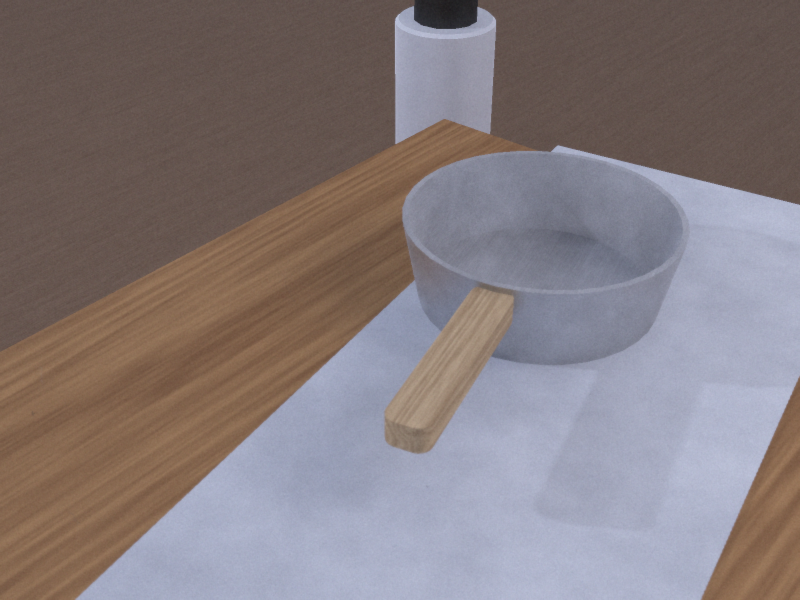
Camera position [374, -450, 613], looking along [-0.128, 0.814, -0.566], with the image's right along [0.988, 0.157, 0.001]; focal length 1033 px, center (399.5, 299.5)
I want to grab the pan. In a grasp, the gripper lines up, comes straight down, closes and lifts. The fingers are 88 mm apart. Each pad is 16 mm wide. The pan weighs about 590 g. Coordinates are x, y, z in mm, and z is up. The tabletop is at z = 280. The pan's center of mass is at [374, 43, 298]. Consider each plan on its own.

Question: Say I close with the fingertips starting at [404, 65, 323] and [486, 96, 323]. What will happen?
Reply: It swings in the fingers, since they grip too far from its center of mass.

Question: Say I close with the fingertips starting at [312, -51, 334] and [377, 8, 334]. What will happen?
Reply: The fingers miss it, and close on air.
